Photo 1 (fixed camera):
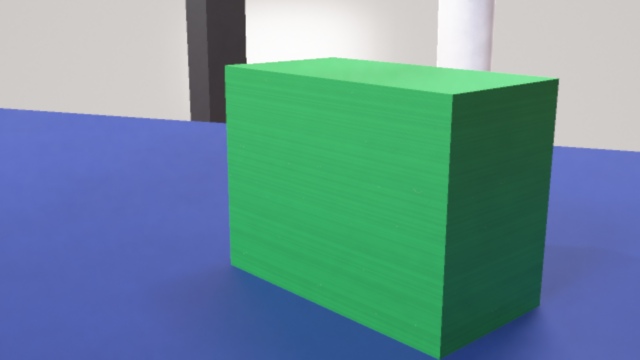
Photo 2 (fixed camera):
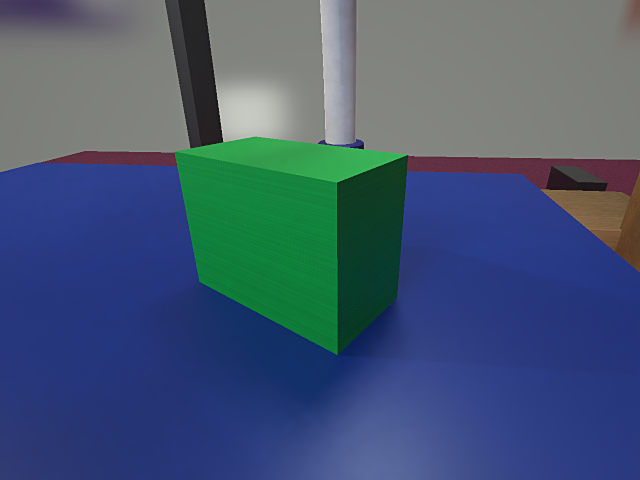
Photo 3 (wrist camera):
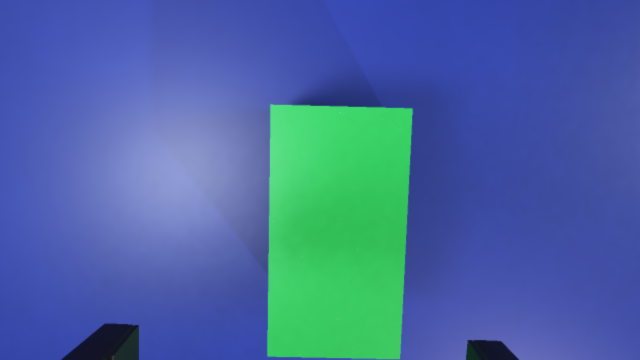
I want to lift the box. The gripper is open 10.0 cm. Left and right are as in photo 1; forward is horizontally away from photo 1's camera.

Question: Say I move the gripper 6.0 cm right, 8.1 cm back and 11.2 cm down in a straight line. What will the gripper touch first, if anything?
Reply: Nothing
